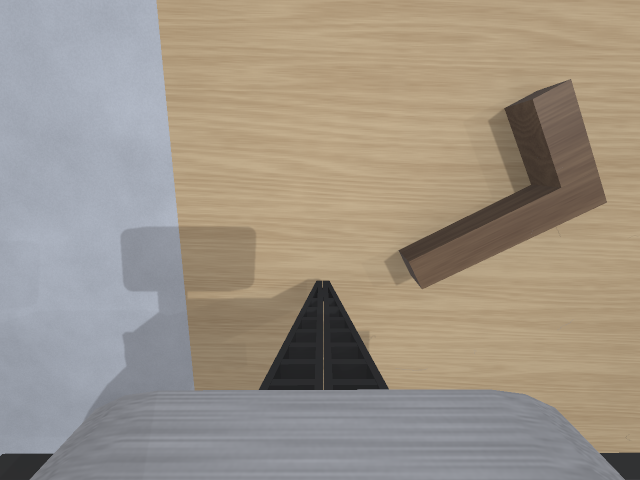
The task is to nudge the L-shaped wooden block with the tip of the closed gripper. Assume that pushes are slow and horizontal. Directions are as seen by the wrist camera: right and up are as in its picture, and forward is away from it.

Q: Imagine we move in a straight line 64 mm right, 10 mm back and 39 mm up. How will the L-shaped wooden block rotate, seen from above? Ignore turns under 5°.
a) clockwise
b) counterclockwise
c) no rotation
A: c
